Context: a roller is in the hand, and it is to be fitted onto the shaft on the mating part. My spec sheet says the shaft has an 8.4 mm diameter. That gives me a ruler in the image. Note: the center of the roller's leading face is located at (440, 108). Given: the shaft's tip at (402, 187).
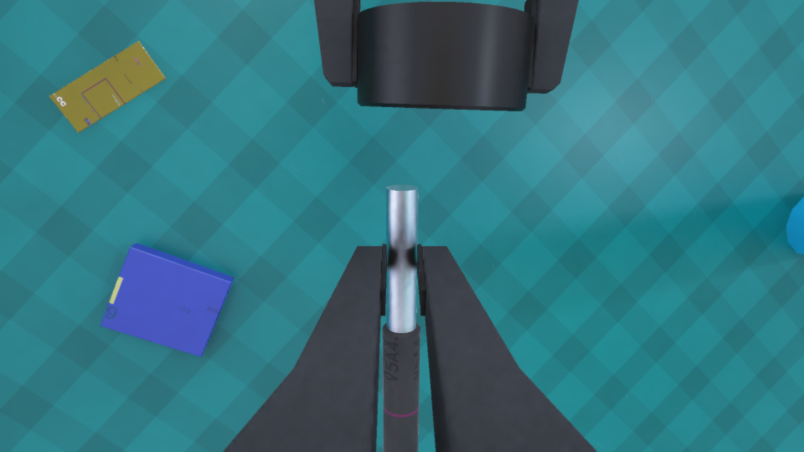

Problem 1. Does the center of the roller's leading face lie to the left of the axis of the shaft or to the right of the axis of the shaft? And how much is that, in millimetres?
right, 9 mm

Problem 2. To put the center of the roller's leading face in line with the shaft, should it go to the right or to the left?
left

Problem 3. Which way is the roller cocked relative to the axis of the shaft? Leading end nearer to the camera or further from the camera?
nearer

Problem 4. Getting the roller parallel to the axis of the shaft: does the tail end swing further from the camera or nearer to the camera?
nearer

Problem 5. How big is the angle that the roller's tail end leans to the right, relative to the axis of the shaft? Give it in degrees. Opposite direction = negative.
1.5

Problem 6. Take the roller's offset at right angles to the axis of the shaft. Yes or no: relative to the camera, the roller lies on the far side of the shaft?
No
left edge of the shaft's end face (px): (386, 187)
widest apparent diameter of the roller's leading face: 168 px
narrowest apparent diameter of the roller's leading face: 3 px
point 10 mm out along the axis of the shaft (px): (402, 149)
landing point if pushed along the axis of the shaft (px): (438, 189)
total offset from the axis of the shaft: 10 mm
